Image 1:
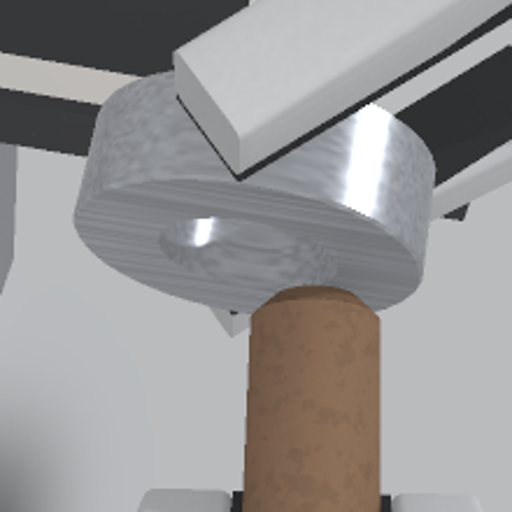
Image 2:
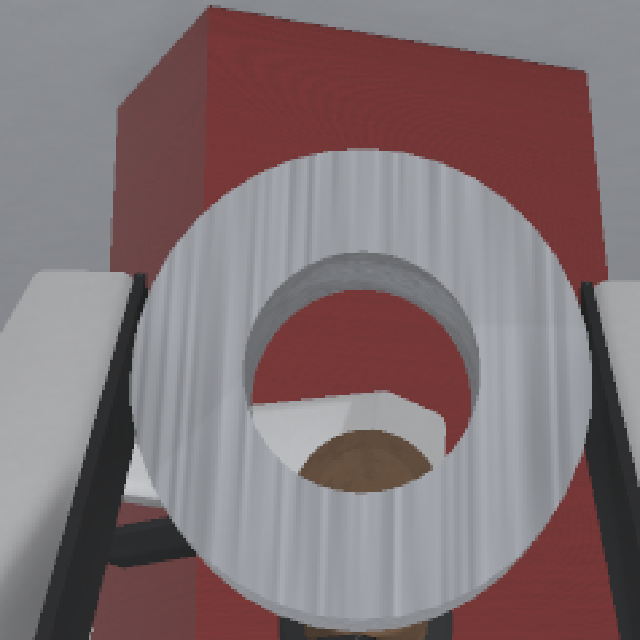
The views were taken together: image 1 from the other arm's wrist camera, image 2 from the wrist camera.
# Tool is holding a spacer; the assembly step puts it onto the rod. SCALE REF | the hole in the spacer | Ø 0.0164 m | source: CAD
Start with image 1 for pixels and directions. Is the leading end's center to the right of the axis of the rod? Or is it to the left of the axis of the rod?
Left
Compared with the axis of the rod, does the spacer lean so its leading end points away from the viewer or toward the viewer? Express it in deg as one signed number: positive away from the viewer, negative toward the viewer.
-1
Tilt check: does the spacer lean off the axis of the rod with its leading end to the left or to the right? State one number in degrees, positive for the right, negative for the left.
-7
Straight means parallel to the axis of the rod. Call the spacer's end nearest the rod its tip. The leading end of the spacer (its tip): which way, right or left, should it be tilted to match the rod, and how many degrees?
Right, 7°
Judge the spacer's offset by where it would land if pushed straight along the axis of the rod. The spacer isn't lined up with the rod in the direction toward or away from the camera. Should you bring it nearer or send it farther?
Farther
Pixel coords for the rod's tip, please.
(315, 299)
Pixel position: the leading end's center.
(247, 256)
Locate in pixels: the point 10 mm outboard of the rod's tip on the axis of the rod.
(318, 197)
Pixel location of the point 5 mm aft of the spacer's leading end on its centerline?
(256, 206)
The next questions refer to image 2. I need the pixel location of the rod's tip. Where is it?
(367, 499)
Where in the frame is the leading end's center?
(361, 398)
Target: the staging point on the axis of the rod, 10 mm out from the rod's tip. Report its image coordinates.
(367, 458)
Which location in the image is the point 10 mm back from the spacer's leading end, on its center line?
(362, 369)
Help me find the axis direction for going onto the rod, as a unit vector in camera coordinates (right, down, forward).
[-0.01, 0.58, 0.81]
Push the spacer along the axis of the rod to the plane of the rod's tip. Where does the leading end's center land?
(361, 414)
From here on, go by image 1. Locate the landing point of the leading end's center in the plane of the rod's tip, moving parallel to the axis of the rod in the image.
(245, 294)
